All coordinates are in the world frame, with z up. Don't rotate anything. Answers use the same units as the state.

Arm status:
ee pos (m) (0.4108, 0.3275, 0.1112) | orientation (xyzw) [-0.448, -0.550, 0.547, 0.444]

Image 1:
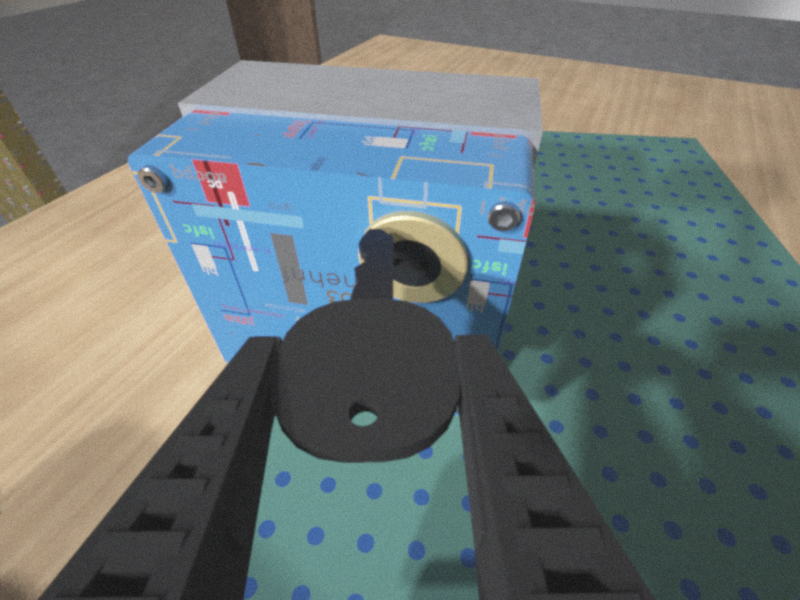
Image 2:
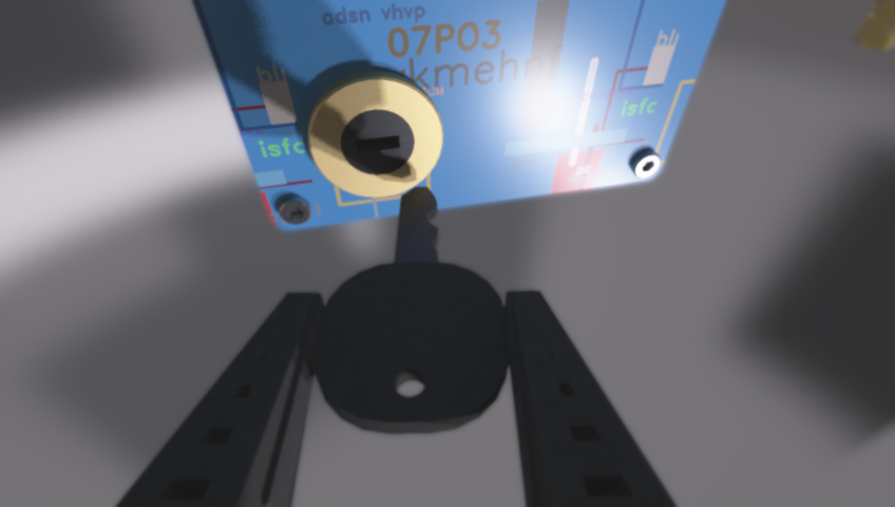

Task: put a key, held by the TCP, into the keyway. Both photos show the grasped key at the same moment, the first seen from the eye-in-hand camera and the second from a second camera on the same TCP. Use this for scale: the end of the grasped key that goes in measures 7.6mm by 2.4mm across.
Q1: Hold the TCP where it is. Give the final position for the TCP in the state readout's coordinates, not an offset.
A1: (0.4108, 0.3275, 0.1112)
